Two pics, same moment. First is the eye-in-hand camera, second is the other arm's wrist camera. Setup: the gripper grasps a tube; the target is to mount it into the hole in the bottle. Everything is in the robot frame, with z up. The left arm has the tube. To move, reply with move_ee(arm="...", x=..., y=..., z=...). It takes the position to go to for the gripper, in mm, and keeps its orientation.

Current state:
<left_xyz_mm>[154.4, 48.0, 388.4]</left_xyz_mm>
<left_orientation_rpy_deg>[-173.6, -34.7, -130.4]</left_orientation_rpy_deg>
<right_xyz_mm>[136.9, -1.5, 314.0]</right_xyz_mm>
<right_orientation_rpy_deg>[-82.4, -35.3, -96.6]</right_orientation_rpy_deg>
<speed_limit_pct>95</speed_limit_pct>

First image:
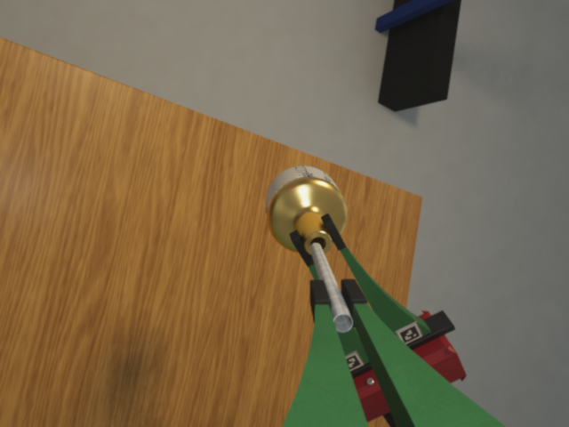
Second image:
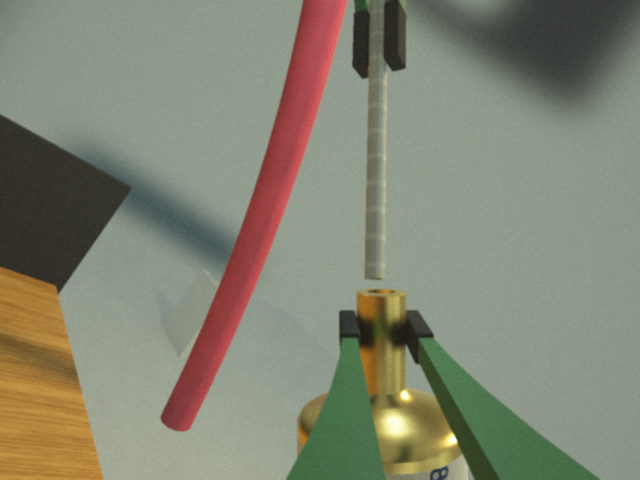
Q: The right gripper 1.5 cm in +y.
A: move_ee(arm="right", x=136.9, y=13.5, z=314.0)
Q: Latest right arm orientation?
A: [-82.4, -35.3, -96.6]
